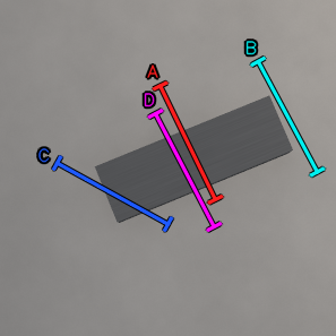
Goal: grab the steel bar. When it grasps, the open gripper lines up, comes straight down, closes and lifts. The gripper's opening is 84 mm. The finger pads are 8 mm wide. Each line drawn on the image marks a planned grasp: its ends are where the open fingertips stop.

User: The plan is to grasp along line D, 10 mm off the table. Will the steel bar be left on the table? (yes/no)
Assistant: no
